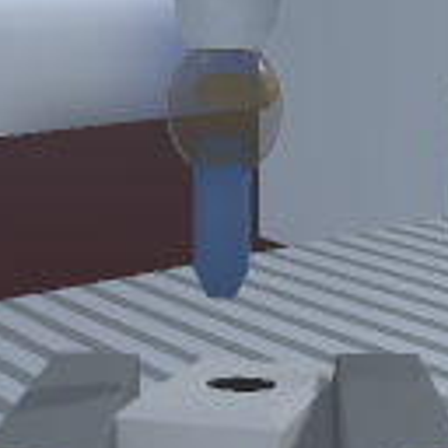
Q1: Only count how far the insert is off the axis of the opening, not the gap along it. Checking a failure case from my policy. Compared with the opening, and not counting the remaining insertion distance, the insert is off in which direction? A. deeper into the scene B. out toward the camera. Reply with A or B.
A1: A
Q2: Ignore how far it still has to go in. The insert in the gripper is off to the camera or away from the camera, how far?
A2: Away from the camera, 2.5 mm.
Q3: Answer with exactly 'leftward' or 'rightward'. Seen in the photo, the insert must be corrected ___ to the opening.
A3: rightward
